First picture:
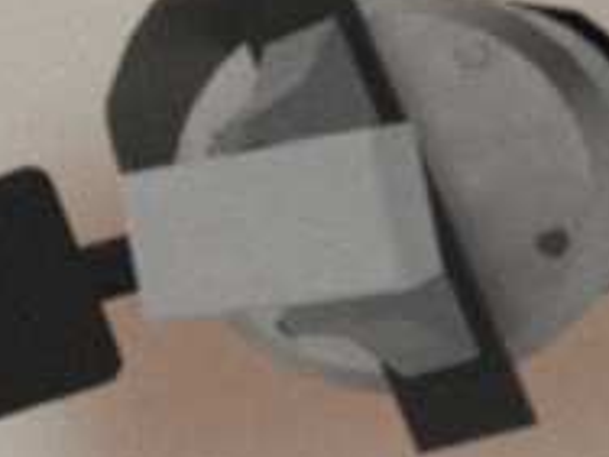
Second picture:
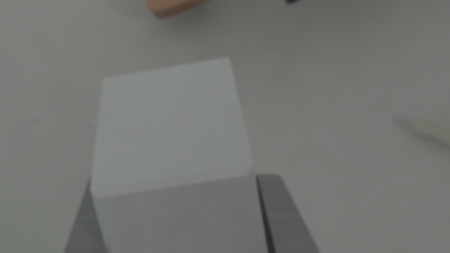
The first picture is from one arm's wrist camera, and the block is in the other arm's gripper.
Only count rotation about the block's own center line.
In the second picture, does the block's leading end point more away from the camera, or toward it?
away
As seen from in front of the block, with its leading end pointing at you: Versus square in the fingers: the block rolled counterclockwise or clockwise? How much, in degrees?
clockwise, 11°
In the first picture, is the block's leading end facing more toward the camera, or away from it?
toward
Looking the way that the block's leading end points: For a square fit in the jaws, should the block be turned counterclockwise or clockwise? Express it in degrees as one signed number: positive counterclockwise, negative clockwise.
-11
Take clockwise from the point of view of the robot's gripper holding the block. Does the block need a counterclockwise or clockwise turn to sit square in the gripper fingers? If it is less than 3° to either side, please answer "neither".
clockwise
